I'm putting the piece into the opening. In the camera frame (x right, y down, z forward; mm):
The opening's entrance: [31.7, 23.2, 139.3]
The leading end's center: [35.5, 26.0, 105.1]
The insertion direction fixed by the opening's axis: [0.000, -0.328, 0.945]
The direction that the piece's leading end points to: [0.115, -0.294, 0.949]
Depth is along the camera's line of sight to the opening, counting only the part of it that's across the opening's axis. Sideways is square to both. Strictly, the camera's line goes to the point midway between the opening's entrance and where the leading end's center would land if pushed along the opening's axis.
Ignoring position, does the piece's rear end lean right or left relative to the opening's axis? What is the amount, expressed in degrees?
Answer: Left, 5°
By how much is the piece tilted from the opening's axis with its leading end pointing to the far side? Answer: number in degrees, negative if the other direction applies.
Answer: 5
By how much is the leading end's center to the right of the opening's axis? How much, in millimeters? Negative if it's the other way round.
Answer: 7
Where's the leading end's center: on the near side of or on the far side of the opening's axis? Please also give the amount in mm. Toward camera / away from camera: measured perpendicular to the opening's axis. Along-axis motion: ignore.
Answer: Near side, 6 mm
